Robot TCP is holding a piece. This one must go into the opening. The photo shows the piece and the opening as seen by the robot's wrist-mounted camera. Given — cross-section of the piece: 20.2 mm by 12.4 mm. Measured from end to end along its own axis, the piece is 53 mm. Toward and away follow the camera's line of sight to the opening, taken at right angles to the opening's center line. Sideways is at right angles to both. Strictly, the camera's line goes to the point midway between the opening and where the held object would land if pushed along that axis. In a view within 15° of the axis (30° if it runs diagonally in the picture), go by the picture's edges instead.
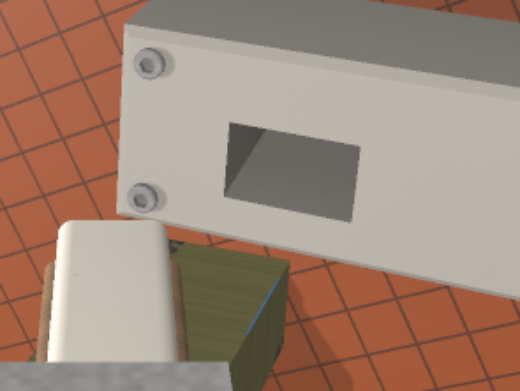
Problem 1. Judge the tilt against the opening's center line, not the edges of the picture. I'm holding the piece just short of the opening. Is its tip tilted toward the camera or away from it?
Away from the camera.
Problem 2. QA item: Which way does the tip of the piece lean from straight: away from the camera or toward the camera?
The tip leans 8° away from the camera.
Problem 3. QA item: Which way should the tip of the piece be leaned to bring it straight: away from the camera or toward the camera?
The tip should be leaned 8° toward the camera.
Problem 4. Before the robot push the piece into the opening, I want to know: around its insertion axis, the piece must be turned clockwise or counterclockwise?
Clockwise
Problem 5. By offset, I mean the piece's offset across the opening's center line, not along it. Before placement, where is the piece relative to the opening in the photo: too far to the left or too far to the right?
It's too far to the left.
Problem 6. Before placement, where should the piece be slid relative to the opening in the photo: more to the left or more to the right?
It should be slid more to the right.
